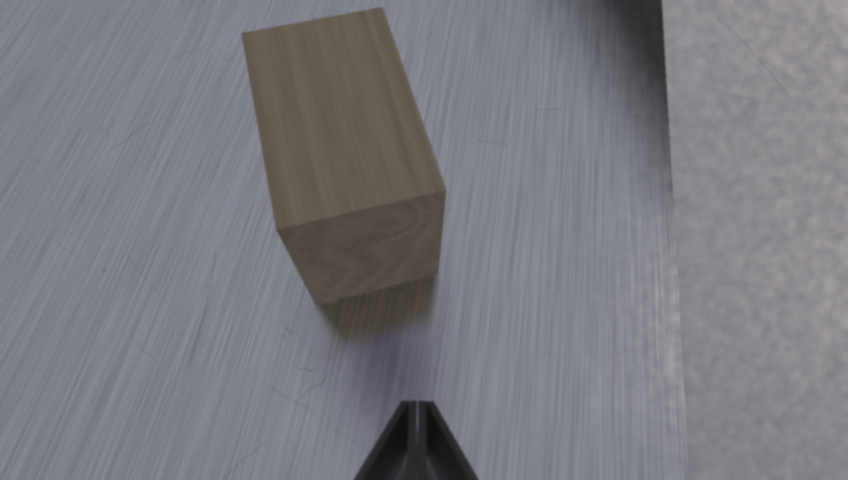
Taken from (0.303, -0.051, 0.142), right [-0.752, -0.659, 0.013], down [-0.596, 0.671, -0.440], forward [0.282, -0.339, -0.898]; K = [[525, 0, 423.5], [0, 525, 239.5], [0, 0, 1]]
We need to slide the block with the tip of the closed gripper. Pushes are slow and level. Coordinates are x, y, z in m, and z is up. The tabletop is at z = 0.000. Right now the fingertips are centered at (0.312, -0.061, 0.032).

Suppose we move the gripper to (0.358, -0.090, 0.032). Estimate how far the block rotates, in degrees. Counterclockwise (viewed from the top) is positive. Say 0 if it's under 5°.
0

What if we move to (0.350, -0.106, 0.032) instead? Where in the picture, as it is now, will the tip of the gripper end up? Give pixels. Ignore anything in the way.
(421, 175)

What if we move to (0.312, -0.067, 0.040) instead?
(438, 395)

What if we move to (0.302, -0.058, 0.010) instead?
(441, 478)

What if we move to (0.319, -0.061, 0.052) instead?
(384, 380)

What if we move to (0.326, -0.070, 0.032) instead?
(393, 346)
